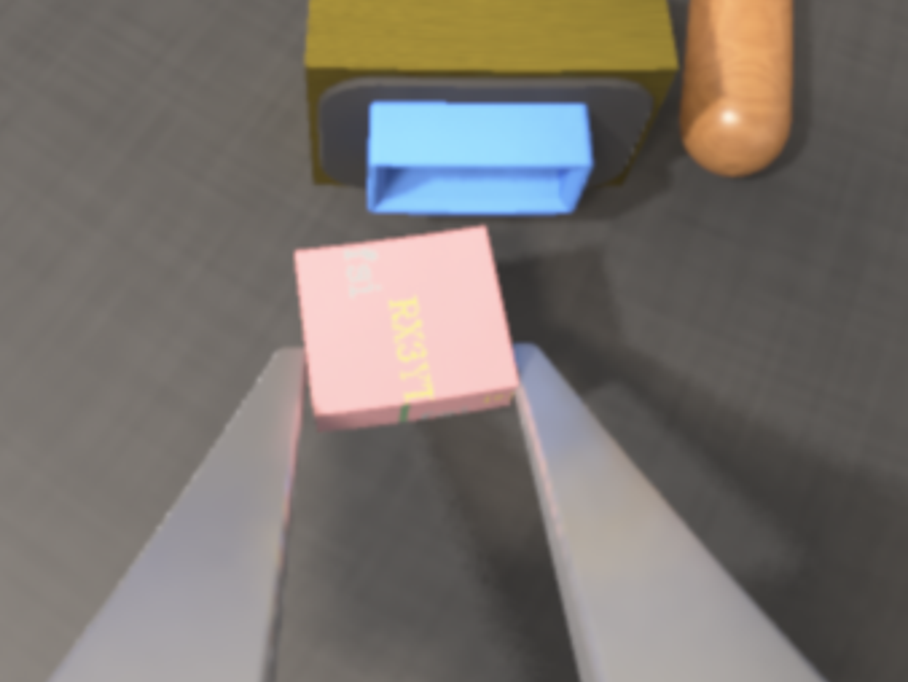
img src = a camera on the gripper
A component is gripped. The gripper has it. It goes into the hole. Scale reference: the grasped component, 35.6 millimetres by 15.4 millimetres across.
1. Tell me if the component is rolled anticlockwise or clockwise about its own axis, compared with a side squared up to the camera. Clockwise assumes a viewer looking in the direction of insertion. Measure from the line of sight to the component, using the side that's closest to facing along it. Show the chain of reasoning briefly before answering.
Across its leading end, its midline runs from (297, 265) to (480, 241)
Square to the camera, that would run from (297, 268) to (481, 238)
So it's rolled about 5° clockwise
=> Clockwise
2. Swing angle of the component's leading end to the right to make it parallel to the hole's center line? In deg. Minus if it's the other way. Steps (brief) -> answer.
Leading end at (389, 254)
30 mm back along its center line: (413, 400)
If it were straight, that would be at (385, 402)
The difference has a component of 28.0 px to the right
At about 5.59 px/mm, that's 28.0 / 5.59 = 5.0 mm
Its tail end leans asin(5.0 / 30) = 10° that way, so its leading end points to the left
=> 10
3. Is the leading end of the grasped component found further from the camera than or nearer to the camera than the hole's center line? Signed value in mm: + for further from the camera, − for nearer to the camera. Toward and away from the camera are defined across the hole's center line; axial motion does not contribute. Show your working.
Leading end at (389, 254), hole at (476, 190)
Gap along the axis ≈ 18.2 mm
Pushed straight in, it lands at (391, 171)
Its miss has a component of 20.0 px nearer to the camera
Scale that way ≈ 2.07 px/mm
Offset = 20.0 / 2.07 = 9.7 mm
=> -9.7
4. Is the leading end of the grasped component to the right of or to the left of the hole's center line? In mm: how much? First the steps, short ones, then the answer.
Leading end at (389, 254), hole at (476, 190)
Gap along the axis ≈ 18.2 mm
Pushed straight in, it lands at (391, 171)
Its miss has a component of 85.0 px to the left
Scale that way ≈ 4.9 px/mm
Offset = 85.0 / 4.9 = 17.3 mm
=> Left, 17.3 mm
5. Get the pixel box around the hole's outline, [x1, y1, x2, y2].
[383, 170, 574, 207]
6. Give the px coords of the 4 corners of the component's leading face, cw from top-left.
(295, 251), (484, 226), (477, 255), (299, 279)
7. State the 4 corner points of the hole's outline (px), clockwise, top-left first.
(386, 170), (574, 171), (560, 207), (383, 206)
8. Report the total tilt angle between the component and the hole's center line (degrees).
10°
